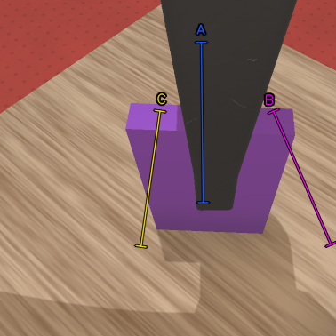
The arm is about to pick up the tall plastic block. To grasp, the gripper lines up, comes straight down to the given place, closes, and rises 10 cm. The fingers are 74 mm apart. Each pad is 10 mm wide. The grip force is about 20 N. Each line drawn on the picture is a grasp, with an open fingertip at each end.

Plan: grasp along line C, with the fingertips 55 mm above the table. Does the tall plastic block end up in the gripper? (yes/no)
yes
